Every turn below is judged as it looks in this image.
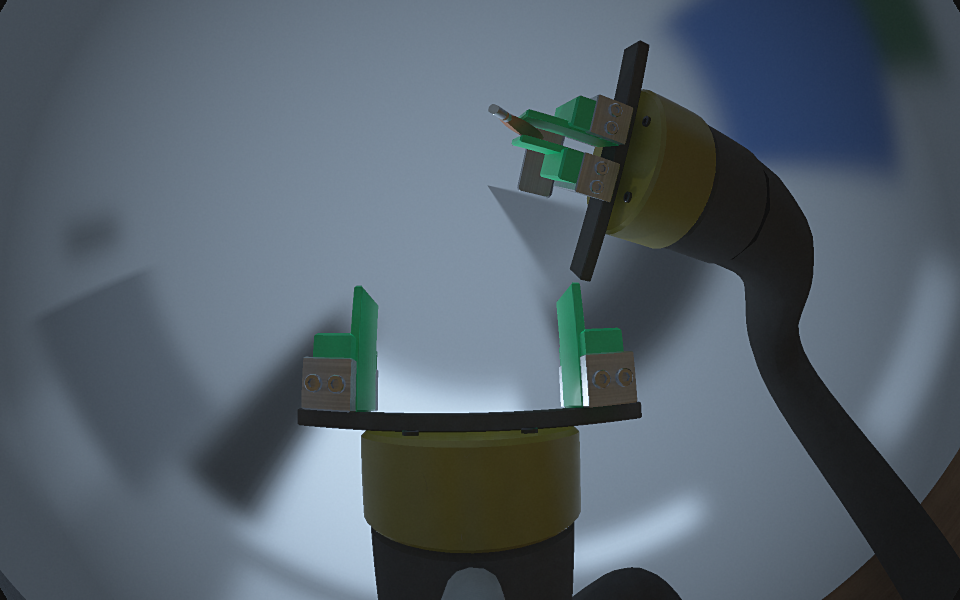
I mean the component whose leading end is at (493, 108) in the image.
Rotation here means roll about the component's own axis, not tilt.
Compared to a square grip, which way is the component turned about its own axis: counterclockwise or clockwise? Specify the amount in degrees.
16° clockwise
